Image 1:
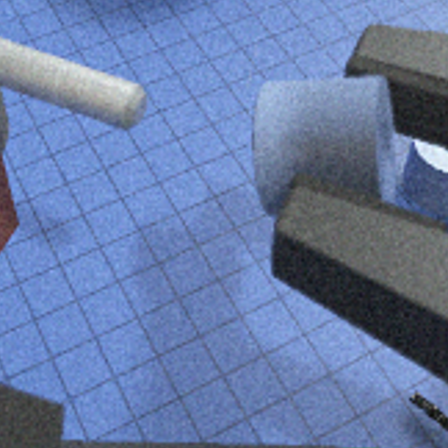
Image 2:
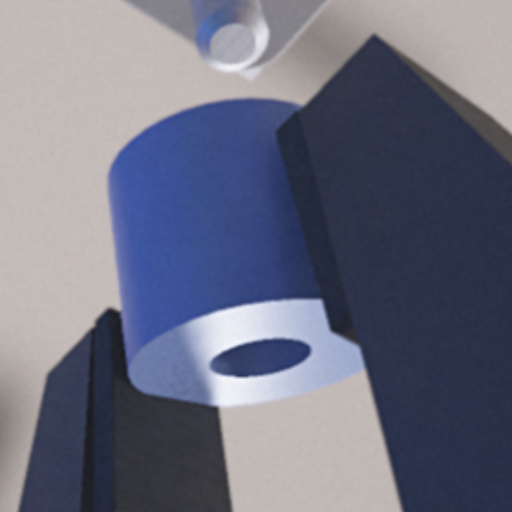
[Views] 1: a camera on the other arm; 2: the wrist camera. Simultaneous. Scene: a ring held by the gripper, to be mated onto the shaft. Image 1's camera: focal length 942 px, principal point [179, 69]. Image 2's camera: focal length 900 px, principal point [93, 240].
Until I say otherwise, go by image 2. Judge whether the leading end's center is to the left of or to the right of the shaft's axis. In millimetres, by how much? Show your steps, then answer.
Leading end at [222, 169], shaft at [233, 45]
Gap along the axis ≈ 19.0 mm
Pushed straight on, it lands at [201, 54]
Its miss has a component of 33.1 px to the left
Scale that way ≈ 10.57 px/mm
Offset = 33.1 / 10.57 = 3.1 mm
So: left, 3.1 mm
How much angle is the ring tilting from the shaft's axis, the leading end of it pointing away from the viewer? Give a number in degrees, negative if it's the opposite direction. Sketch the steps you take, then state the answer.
Leading end at [222, 169]
10 mm back along its center line: [244, 279]
If it were straight, that would be at [237, 251]
The difference has a component of 34.7 px away from the viewer
At about 9.99 px/mm, that's 34.7 / 9.99 = 3.5 mm
Its tail end leans asin(3.5 / 10) = 20° that way, so its leading end points toward the viewer
So: -20
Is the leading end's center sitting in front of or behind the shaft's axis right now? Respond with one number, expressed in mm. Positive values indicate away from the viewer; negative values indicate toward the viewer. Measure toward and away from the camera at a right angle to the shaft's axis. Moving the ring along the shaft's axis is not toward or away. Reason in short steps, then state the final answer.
Image 2: leading end at [222, 169], shaft at [233, 45]
Image 1: leading end at [269, 149], shaft at [140, 110]
Let g be the gap along the axis, d the offset away from image 2's camera, and s the offset to the right in image 2
s ≈ -3.1 mm
In image 2 it looks 9.3 mm out along the axis: 0.49 g + 0.87 d + 0.03 s = 9.3
In image 1 it looks 18.9 mm out along the axis: 0.95 g - 0.07 d - 0.31 s = 18.9
Solving: g = 18.9 mm, d = 0.2 mm
So: 0.2
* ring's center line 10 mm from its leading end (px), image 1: [339, 147]
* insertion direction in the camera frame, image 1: [-0.91, -0.30, 0.29]
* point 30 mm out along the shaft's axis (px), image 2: [283, 251]
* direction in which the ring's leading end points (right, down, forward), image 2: [-0.09, -0.86, 0.50]
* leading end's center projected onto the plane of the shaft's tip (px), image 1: [148, 107]
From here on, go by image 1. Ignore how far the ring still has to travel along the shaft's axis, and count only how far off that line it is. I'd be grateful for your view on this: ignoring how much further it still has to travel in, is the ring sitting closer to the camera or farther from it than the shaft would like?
farther
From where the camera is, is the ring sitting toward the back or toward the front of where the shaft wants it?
back
